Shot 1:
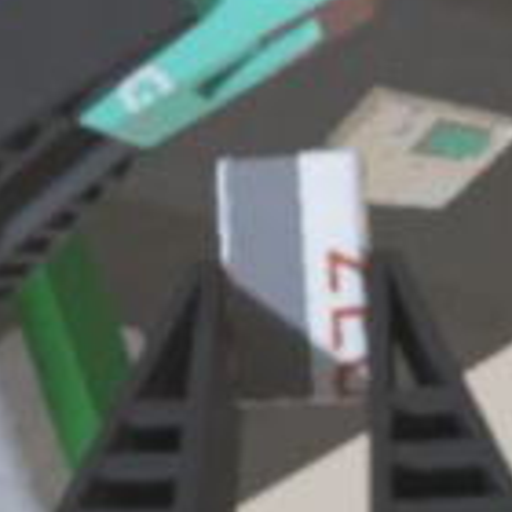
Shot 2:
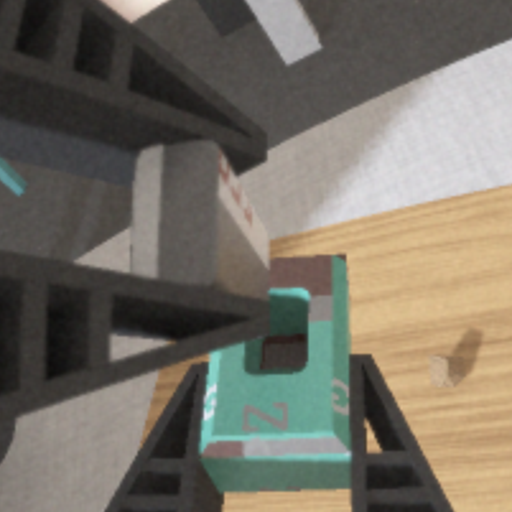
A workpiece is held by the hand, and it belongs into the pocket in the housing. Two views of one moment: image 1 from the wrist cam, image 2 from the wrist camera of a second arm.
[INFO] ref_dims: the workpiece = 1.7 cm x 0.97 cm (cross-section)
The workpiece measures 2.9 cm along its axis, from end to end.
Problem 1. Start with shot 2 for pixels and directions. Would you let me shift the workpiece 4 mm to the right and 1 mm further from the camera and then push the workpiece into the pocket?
No. Swing the workpiece's tail end 8.1 deg to the right and 24.8 deg further from the camera, pivoting on its tip. Then make that move, and guide it straight in.
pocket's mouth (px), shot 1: (257, 61)
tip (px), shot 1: (292, 159)
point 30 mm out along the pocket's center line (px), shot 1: (373, 265)
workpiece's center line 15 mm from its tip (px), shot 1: (299, 282)
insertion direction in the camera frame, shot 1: [-0.49, -0.87, -0.02]
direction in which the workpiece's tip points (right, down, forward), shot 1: [-0.06, -1.00, -0.01]
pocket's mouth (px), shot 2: (277, 329)
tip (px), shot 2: (236, 284)
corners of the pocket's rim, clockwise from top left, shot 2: (250, 291), (309, 287), (307, 373), (242, 376)
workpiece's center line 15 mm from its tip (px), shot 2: (208, 252)
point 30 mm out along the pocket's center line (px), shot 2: (244, 190)
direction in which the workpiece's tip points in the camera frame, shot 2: [0.04, 0.14, 0.99]
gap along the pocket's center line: 14 mm
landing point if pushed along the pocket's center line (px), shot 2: (253, 340)
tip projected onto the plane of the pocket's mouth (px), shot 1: (238, 62)
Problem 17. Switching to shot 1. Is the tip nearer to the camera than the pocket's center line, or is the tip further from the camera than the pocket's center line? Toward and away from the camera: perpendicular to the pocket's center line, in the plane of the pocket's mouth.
nearer
